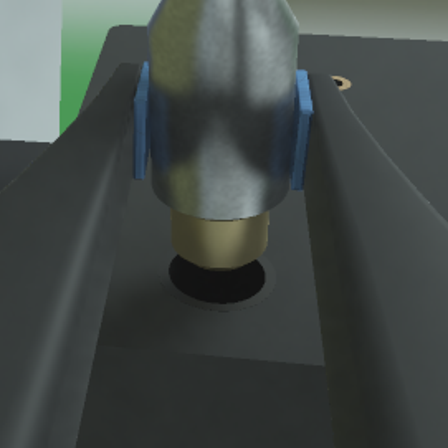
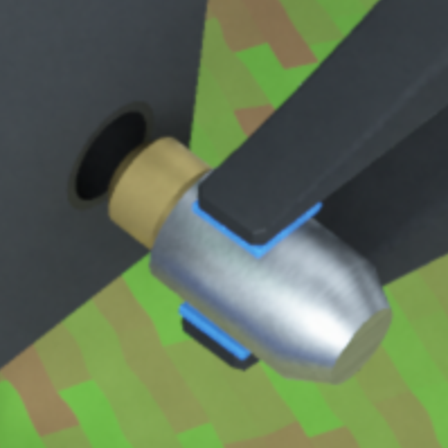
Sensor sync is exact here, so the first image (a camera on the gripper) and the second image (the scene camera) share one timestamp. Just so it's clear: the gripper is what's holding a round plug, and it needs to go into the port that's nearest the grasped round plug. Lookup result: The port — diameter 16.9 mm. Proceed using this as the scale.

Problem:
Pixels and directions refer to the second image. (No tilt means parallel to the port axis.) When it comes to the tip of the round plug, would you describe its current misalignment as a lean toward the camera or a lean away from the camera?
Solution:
Toward
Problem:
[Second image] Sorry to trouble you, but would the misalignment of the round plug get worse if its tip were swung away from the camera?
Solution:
No
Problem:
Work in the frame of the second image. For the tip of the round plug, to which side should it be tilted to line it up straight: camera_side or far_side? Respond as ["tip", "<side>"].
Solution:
["tip", "far_side"]
